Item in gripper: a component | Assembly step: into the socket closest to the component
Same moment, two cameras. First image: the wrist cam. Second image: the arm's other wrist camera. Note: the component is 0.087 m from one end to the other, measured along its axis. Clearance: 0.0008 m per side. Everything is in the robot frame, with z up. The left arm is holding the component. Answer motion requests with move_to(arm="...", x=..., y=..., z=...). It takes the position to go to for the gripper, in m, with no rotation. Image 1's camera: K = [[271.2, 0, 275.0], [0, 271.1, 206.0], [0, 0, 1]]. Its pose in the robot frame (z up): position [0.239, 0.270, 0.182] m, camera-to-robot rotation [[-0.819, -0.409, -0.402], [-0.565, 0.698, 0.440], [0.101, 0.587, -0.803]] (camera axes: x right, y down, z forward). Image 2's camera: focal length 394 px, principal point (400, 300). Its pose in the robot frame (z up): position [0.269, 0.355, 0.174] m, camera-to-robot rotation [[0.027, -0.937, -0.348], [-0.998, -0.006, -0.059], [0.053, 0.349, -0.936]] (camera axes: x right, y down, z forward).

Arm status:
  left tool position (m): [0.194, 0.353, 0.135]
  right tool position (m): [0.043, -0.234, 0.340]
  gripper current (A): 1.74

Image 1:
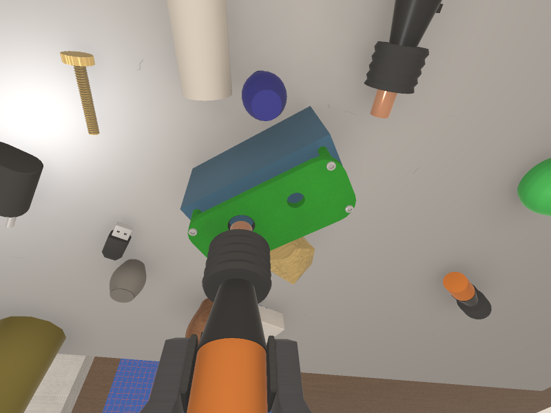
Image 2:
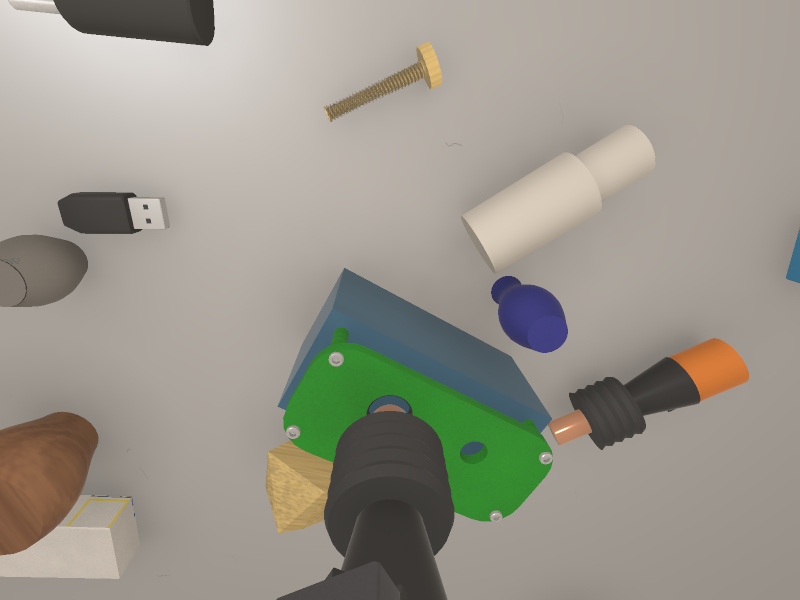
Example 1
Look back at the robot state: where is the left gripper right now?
[0.194, 0.353, 0.135]

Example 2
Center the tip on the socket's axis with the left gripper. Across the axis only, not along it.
move_to(arm="left", x=0.194, y=0.353, z=0.135)
